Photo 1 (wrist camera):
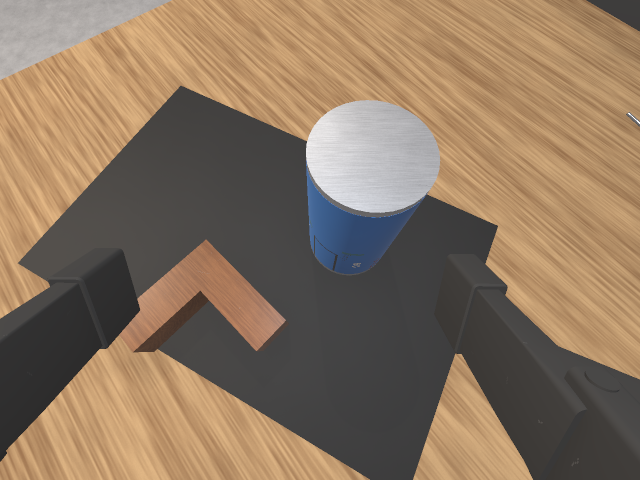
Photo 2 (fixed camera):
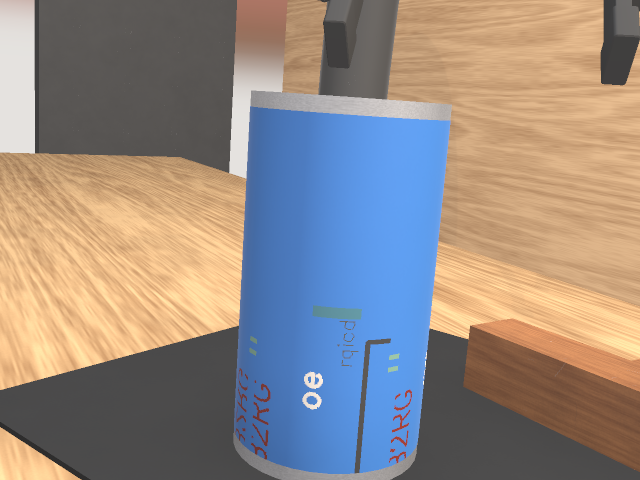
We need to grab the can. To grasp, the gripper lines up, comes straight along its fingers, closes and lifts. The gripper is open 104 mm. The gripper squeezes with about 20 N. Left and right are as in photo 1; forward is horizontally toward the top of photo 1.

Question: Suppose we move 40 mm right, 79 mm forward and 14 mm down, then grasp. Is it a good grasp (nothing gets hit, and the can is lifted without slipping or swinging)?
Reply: Yes

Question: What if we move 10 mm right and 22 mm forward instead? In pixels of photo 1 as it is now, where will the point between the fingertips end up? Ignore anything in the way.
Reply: (317, 223)

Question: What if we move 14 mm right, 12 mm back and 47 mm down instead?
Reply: (324, 329)
